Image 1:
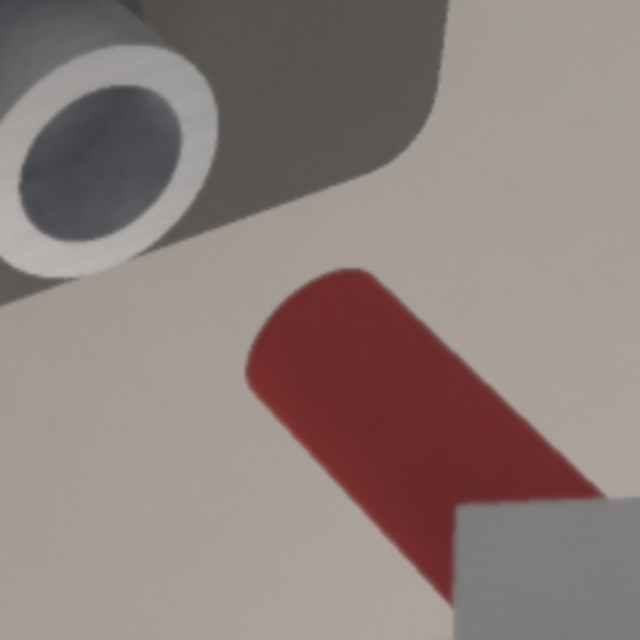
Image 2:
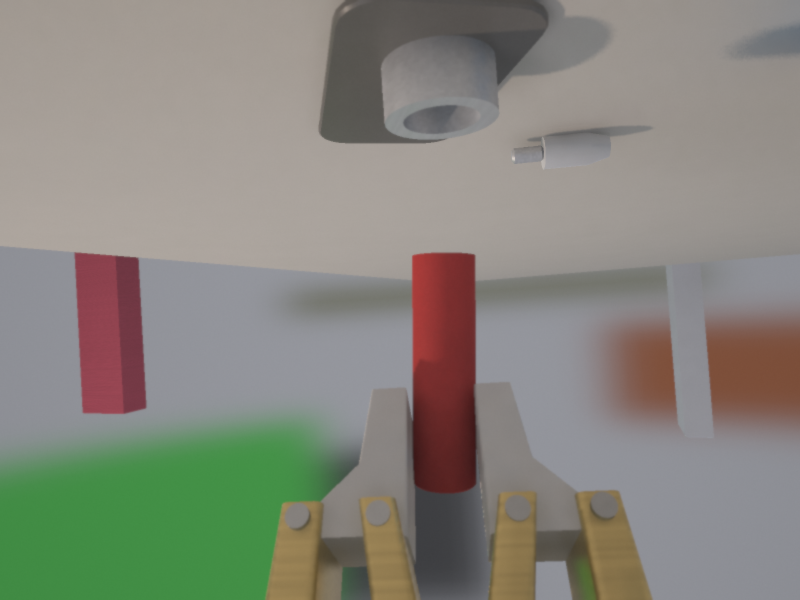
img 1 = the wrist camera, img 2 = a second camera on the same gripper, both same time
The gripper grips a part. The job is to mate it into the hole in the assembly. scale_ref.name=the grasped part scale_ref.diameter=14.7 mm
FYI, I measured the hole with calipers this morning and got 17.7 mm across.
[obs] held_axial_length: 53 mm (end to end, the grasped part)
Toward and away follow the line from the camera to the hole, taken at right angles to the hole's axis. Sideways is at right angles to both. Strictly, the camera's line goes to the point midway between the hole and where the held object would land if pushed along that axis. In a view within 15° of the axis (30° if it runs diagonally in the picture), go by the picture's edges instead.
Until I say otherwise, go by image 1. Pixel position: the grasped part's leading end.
(315, 335)
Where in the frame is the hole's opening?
(103, 165)
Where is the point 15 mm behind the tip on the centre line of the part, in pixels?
(422, 444)
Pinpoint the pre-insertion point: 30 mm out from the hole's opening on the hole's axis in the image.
(280, 338)
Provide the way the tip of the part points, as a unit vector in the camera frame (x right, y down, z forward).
[-0.64, -0.58, 0.50]
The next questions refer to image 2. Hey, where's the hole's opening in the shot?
(441, 120)
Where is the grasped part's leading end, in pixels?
(443, 255)
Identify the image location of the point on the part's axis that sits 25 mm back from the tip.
(444, 363)
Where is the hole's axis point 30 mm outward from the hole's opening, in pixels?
(450, 250)
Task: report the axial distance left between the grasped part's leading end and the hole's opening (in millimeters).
30.7
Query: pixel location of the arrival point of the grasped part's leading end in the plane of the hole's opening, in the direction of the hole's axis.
(434, 125)
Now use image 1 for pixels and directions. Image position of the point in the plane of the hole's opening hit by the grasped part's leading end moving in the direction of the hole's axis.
(133, 161)
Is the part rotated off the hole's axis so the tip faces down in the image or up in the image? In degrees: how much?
1° up
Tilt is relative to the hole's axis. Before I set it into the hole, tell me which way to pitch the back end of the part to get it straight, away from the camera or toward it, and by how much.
Toward the camera by 3°
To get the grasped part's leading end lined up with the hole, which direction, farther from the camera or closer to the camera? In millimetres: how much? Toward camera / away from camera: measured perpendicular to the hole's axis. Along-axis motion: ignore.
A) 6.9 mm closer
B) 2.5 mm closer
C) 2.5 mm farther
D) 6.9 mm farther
B
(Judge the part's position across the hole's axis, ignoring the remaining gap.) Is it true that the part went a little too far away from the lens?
Yes
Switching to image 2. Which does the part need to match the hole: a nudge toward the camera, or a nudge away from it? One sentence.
It needs a nudge toward the camera.
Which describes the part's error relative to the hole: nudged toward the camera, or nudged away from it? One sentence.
It's nudged away from the camera.
